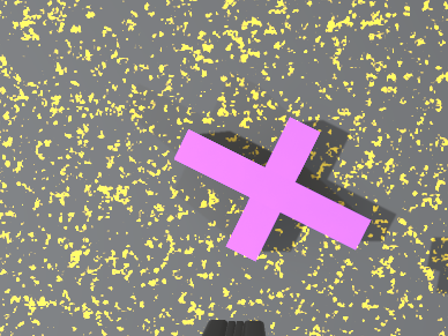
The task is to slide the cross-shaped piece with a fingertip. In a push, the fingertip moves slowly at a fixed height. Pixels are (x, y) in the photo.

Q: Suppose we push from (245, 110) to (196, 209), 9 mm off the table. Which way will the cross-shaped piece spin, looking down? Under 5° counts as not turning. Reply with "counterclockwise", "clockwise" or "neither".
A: counterclockwise
